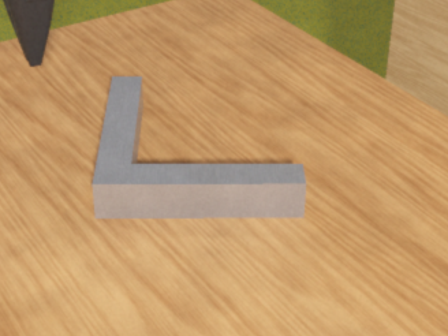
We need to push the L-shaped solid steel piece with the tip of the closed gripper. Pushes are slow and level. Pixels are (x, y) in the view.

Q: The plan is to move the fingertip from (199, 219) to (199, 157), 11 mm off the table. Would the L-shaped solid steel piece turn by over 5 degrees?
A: Yes
